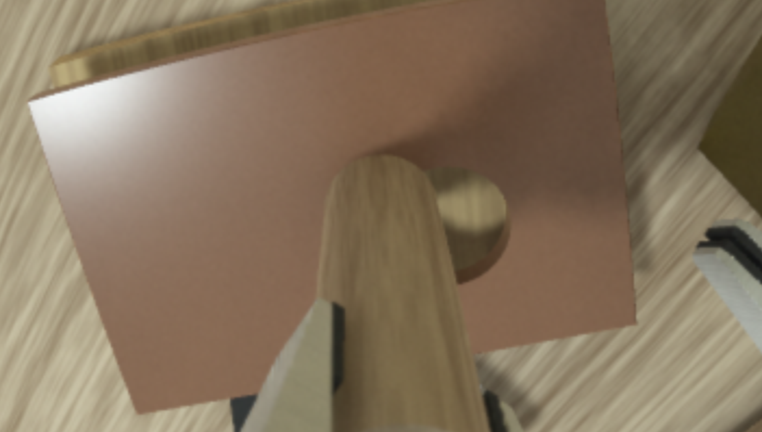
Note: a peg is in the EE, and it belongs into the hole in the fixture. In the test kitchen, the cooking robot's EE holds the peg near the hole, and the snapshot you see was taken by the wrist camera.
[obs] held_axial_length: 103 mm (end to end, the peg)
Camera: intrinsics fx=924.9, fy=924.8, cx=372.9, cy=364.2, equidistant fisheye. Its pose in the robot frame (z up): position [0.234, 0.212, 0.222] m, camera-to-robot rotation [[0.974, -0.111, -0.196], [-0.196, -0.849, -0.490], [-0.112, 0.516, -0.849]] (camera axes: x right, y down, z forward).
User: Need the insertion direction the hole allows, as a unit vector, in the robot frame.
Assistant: [-0.13, 0.00, -0.99]
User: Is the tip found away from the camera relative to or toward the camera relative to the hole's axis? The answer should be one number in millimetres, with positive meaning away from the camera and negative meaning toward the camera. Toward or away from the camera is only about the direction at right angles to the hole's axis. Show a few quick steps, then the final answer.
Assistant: Tip at (381, 208), hole at (447, 227)
Gap along the axis ≈ 1.6 mm
Pushed straight in, it lands at (380, 206)
Its miss has a component of 31.8 px toward the camera
Scale that way ≈ 4.22 px/mm
Offset = 31.8 / 4.22 = 7.5 mm
Answer: -7.5
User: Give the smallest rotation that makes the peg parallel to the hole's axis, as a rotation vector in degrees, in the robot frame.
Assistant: [0, 0, 0]
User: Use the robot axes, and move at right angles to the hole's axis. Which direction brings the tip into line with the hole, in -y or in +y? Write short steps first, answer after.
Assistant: Move right ≈ 13.7 mm, along [0.99, -0.03, -0.13]
Move away from the camera ≈ 7.5 mm, along [-0.03, -1.00, 0.00]
y: 13.7 × -0.03 + 7.5 × -1.0 = -7.9 mm
Answer: -y
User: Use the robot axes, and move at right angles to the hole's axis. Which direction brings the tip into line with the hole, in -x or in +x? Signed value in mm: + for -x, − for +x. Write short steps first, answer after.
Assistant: Move right ≈ 13.7 mm, along [0.99, -0.03, -0.13]
Move away from the camera ≈ 7.5 mm, along [-0.03, -1.00, 0.00]
x: 13.7 × 0.99 + 7.5 × -0.03 = 13.3 mm
Answer: -13.3
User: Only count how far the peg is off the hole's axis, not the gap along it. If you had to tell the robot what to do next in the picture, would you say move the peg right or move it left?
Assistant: I'd say move it right.
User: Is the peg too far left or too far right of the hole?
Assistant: left
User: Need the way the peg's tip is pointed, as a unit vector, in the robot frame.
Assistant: [-0.13, 0.00, -0.99]
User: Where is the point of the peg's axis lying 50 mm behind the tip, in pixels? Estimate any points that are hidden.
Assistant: (388, 310)
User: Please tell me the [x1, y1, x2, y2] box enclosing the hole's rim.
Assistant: [383, 166, 511, 285]
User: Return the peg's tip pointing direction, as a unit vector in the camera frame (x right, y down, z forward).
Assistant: [-0.02, -0.50, 0.87]
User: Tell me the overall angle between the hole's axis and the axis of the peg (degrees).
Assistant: 0°
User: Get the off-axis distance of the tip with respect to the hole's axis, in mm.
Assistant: 15.7 mm
